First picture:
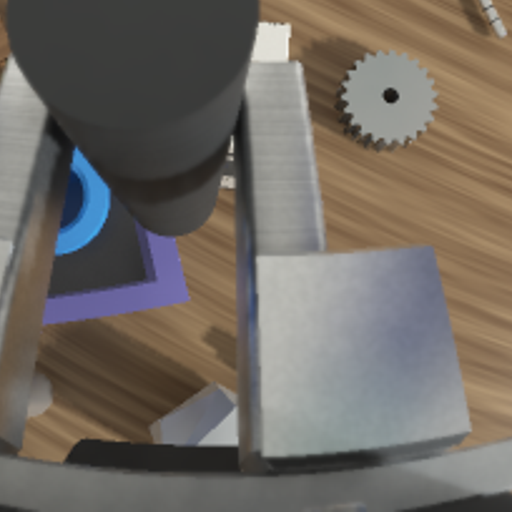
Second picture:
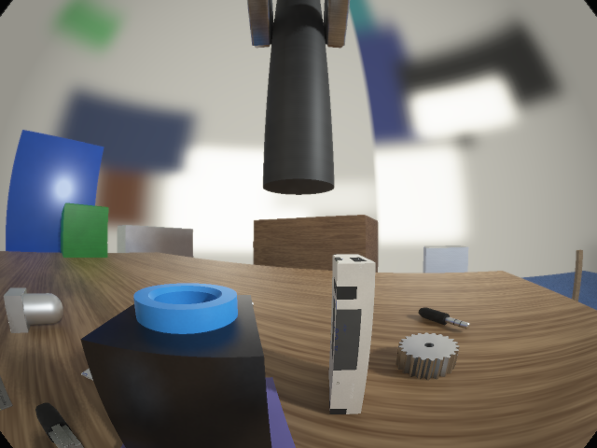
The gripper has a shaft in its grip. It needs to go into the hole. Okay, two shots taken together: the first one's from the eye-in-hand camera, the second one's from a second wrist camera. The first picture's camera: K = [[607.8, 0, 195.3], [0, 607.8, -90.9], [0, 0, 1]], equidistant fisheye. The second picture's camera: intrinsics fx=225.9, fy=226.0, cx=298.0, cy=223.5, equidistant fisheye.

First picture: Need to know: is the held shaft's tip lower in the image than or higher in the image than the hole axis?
Lower
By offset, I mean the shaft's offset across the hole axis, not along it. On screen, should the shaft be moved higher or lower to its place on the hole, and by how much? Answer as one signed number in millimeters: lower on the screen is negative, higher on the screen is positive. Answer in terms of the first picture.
+4 mm
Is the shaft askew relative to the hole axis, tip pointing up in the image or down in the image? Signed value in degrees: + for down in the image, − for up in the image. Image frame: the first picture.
0
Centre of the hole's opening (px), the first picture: [45, 194]
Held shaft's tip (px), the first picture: [171, 192]
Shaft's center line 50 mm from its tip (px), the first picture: [161, 151]
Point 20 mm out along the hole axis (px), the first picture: [30, 183]
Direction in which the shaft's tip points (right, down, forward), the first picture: [0.00, 0.58, 0.81]
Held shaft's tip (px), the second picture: [298, 188]
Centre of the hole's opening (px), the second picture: [185, 293]
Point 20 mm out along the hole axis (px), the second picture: [183, 239]
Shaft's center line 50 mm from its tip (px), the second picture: [298, 70]
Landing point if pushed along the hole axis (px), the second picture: [298, 301]
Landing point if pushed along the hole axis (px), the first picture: [175, 210]
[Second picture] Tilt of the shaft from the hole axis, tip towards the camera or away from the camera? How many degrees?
0°
